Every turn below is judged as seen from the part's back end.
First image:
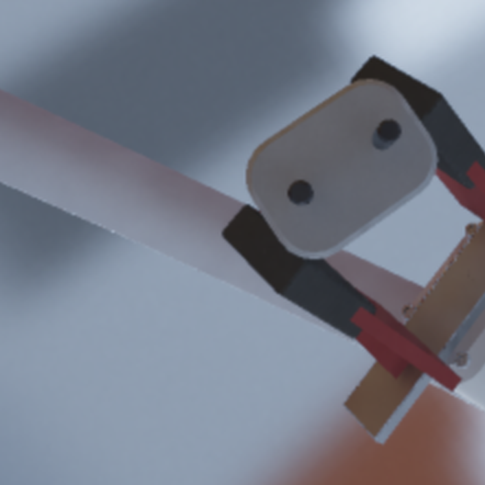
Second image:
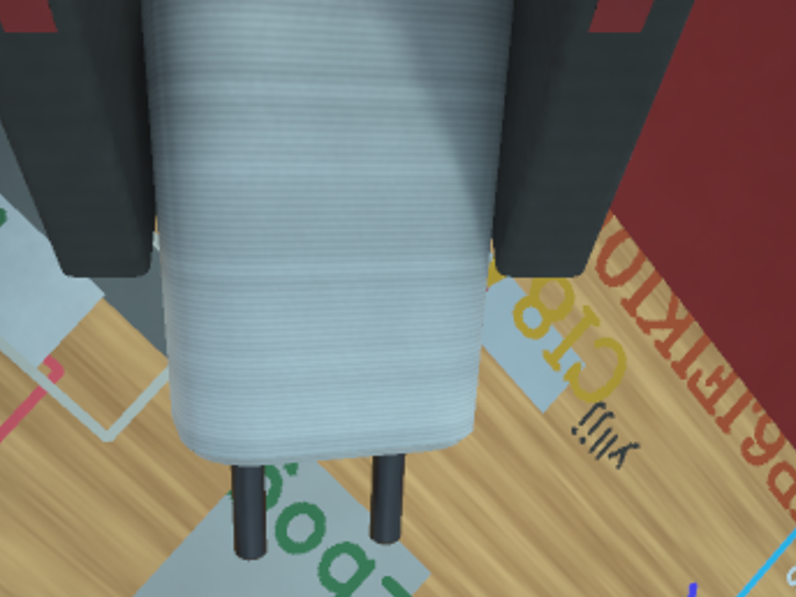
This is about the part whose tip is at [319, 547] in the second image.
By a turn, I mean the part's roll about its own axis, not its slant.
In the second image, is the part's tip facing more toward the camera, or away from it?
Away
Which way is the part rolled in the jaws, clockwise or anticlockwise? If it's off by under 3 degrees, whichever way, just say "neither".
Anticlockwise
